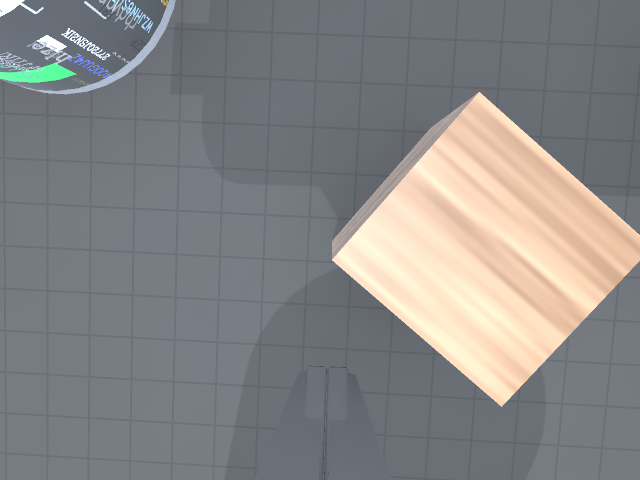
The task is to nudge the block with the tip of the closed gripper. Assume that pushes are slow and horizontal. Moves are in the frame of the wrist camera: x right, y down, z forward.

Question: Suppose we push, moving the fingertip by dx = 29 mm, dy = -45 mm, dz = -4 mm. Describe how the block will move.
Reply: It slides, and turns clockwise by about 30° (seen from above).

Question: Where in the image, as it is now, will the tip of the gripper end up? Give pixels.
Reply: (448, 190)

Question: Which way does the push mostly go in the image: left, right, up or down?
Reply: up

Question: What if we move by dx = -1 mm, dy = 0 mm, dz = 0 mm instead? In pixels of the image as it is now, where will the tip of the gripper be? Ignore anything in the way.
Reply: (323, 375)
